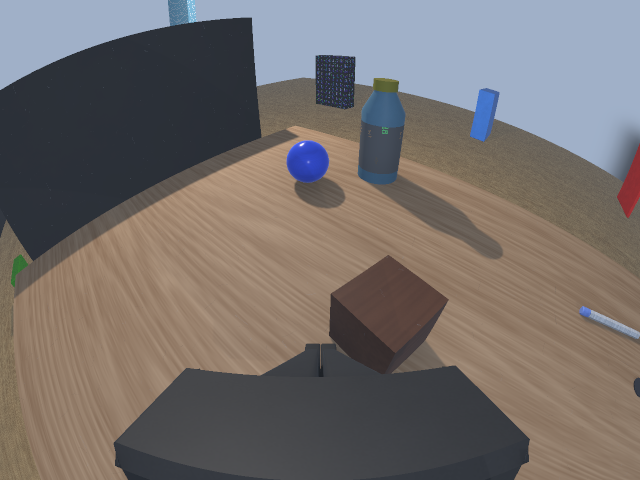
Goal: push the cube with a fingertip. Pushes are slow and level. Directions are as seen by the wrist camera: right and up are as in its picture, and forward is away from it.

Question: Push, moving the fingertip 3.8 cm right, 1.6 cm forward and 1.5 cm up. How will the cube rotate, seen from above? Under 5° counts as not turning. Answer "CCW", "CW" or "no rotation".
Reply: no rotation

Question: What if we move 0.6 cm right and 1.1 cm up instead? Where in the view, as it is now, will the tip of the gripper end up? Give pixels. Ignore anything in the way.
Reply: [331, 337]

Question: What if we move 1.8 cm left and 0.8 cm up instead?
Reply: [288, 342]

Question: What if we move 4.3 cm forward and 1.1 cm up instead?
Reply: [320, 316]
